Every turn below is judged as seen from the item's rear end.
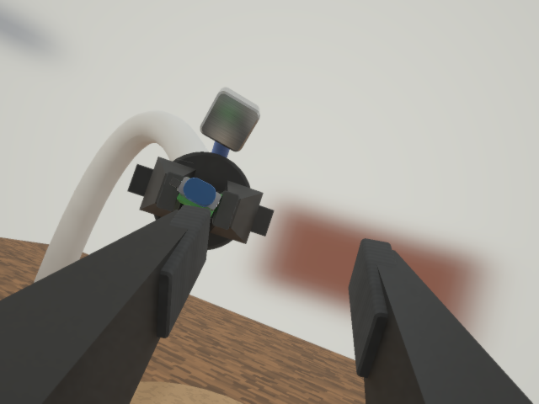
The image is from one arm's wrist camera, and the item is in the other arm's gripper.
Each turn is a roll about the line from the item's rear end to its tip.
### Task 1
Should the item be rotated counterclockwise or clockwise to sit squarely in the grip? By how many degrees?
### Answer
Clockwise, 9 degrees
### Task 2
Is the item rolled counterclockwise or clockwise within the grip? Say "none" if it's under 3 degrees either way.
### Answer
Counterclockwise
